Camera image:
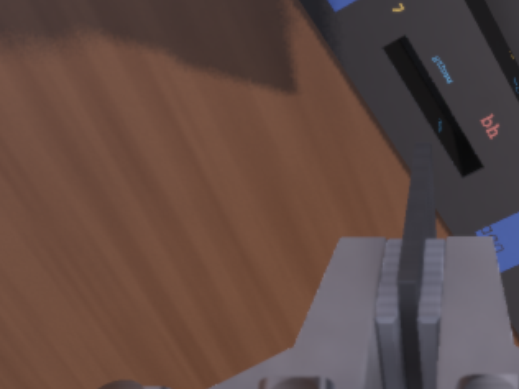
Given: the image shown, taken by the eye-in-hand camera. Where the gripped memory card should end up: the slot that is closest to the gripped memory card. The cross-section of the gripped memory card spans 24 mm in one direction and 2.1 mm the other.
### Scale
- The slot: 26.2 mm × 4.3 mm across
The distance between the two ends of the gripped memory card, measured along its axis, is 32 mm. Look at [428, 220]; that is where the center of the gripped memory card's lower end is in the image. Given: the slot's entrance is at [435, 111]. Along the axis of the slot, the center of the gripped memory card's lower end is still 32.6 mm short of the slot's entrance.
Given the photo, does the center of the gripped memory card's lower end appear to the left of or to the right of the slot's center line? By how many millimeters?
Right, 0.6 mm

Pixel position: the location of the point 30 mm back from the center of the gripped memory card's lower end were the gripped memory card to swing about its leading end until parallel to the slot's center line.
[415, 357]

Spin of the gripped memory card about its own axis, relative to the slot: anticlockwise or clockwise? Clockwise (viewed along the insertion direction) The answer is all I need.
Clockwise

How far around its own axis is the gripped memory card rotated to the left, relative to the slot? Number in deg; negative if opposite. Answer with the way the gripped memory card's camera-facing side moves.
-27.6

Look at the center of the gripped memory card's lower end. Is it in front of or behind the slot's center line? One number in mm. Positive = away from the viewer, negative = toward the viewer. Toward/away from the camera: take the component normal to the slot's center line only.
1.7

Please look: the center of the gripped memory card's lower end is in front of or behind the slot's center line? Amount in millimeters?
Behind, 1.7 mm

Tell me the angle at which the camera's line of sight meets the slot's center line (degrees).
24.2°

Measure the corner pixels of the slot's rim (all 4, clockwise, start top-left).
[382, 48], [405, 36], [483, 167], [462, 177]

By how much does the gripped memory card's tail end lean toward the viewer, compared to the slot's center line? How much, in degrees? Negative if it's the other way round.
0.0

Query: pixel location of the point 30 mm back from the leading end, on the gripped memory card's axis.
[415, 357]

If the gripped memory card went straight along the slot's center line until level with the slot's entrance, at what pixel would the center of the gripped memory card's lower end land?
[438, 120]
